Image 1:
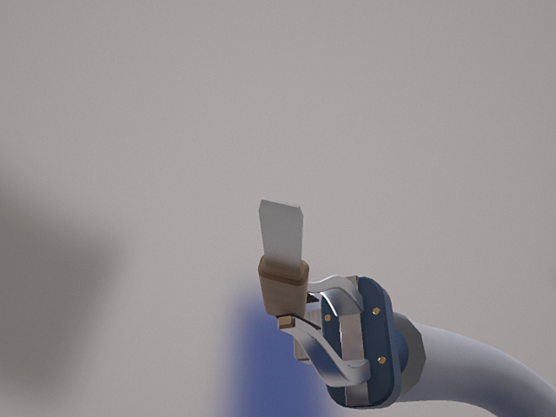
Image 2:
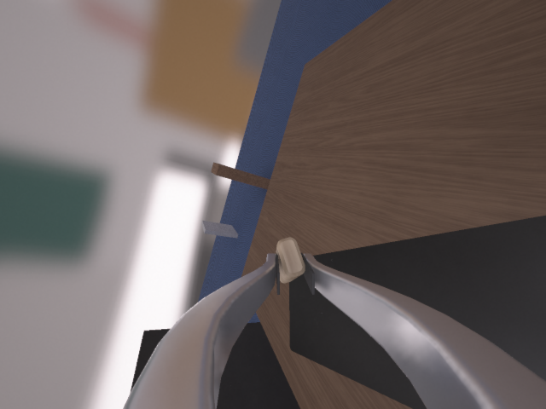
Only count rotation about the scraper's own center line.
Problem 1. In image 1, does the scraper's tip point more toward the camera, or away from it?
toward
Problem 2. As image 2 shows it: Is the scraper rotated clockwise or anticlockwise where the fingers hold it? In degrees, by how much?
16.6 degrees anticlockwise
